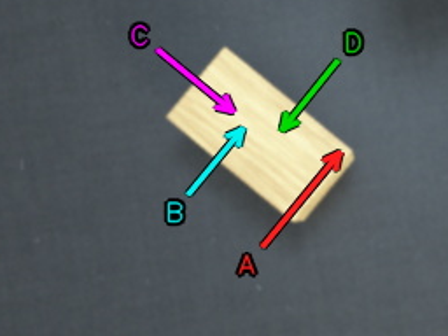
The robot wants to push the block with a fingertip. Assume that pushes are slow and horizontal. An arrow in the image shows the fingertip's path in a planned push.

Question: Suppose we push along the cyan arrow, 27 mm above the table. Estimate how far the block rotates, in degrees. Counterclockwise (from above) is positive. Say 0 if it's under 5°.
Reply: -36
